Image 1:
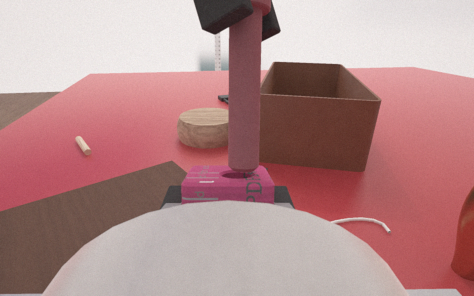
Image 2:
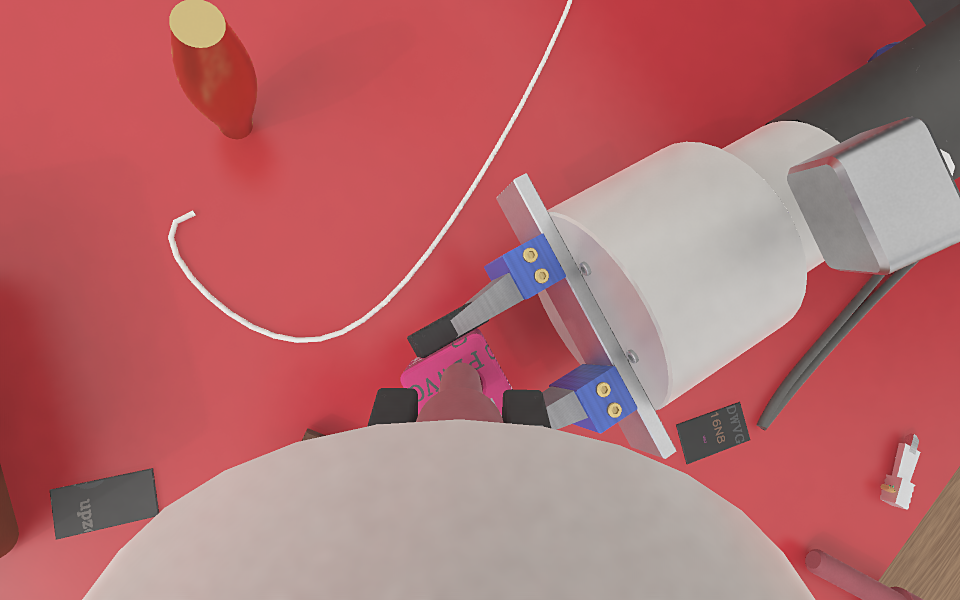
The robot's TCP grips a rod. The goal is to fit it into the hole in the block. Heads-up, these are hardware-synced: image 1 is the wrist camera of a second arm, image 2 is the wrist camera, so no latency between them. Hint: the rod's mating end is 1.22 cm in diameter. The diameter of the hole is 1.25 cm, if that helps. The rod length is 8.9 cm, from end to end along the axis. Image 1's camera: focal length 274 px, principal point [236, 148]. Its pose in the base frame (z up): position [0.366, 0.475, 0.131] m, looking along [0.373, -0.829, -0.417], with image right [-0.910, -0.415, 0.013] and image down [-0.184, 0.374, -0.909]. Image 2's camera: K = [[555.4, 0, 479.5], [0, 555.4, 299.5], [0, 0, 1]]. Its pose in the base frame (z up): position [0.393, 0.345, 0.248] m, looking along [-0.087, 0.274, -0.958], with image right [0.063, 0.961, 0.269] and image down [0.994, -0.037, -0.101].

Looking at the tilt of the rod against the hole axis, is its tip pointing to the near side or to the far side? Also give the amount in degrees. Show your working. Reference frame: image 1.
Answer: If it were straight, the rod would be seen about 76° from end-on
It's seen about 76° from end-on
Its tail end leans 76 - 76 = 0°
So: 0 degrees
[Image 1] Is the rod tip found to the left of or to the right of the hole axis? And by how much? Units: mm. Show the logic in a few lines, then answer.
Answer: Tip at [243, 169], hole at [236, 173]
Gap along the axis ≈ 1.8 mm
Pushed straight in, it lands at [243, 174]
Its miss has a component of 6.3 px right
Scale that way ≈ 2.49 px/mm
Offset = 6.3 / 2.49 = 2.5 mm
So: right, 2.5 mm
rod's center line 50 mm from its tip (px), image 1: [245, 38]
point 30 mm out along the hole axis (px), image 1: [237, 98]
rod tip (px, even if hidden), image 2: [460, 381]
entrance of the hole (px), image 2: [463, 387]
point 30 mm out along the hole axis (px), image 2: [464, 408]
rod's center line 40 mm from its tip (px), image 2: [460, 409]
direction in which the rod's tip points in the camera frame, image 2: [-0.03, -0.03, 1.00]
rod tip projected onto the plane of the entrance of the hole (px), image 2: [460, 380]
